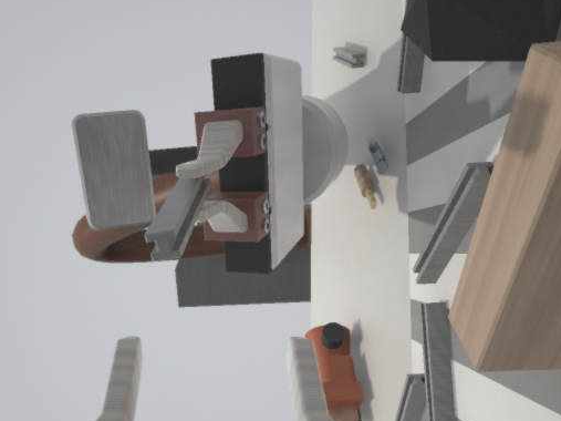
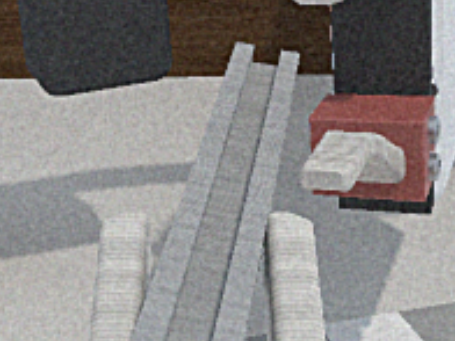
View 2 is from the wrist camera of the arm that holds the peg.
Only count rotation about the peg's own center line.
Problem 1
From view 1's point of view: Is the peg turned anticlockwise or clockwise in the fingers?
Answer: anticlockwise
